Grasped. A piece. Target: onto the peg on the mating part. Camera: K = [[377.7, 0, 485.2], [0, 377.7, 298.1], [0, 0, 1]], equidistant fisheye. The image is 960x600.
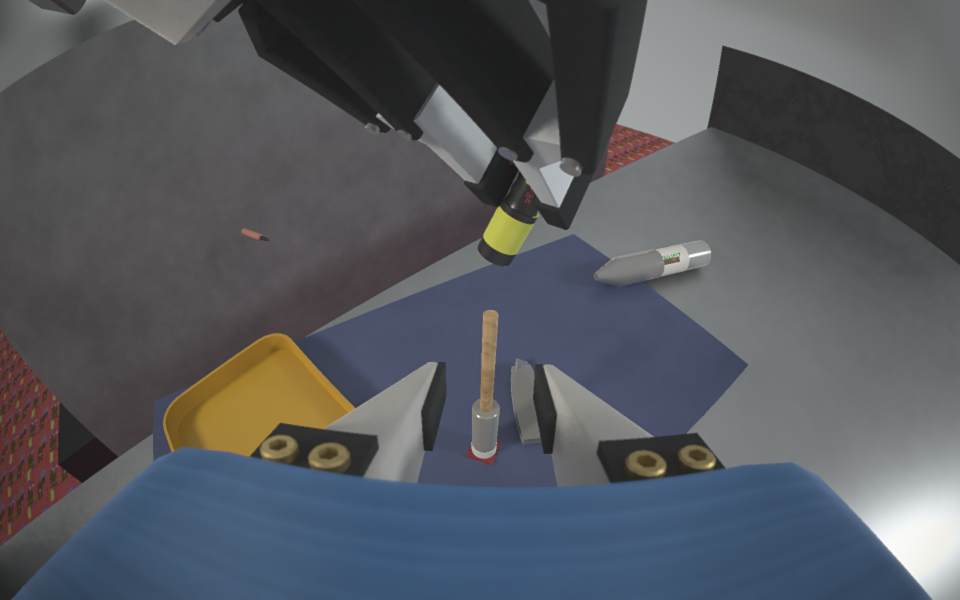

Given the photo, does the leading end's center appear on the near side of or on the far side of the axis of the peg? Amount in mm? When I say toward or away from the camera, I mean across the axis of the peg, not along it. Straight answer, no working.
9.3 mm to the far side

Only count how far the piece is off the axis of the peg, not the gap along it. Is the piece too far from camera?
Yes

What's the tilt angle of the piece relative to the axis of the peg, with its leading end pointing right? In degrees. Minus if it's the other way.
-23

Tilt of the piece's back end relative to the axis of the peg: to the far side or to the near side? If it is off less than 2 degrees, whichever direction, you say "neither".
neither

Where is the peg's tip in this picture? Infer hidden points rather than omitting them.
(490, 314)

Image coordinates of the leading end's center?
(494, 254)

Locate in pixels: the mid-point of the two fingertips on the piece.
(536, 186)

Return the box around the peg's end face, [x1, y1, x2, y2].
[483, 309, 498, 319]

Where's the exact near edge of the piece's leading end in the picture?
(493, 264)

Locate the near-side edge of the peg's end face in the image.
(490, 319)

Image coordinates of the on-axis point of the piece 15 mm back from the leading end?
(511, 223)

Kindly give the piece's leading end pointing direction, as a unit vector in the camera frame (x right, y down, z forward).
[-0.42, 0.72, 0.56]

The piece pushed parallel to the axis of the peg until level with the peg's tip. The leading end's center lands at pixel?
(491, 300)
